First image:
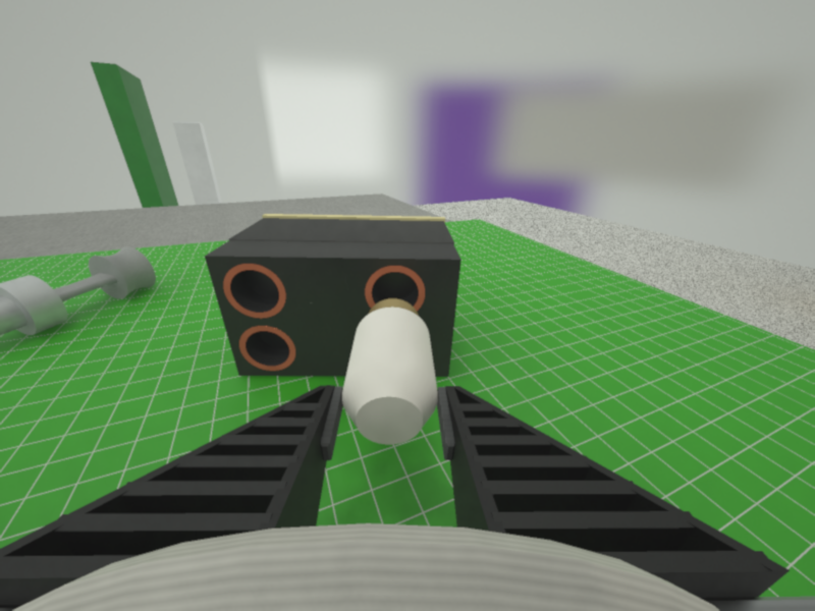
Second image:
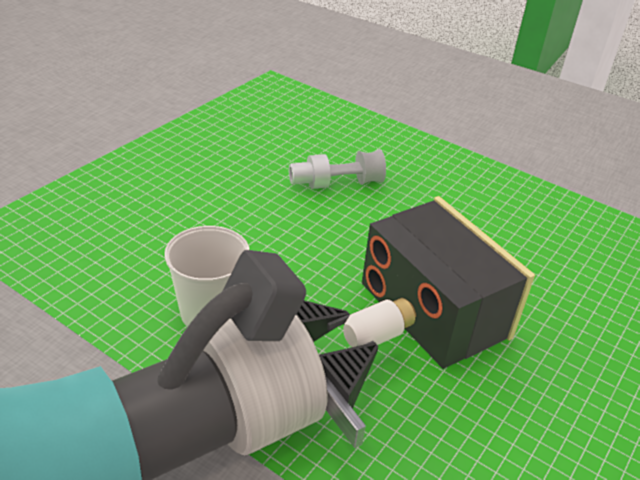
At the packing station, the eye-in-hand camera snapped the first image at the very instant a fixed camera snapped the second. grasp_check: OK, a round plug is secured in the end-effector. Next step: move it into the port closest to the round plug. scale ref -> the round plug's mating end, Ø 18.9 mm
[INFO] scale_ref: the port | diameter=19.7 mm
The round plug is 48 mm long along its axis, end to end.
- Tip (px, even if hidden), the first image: [393, 318]
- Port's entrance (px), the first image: [395, 293]
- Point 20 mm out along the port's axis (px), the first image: [394, 318]
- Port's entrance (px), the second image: [429, 300]
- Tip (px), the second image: [409, 310]
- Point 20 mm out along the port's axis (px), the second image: [406, 310]
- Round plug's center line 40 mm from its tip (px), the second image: [360, 331]
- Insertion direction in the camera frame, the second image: [0.84, -0.30, 0.45]
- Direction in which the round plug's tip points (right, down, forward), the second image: [0.84, -0.30, 0.45]
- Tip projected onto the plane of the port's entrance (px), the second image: [428, 301]
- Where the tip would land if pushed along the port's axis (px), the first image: [394, 297]
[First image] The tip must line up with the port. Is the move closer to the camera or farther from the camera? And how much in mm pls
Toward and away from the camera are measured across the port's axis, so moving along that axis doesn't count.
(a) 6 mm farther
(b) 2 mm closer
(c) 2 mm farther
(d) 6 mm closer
b
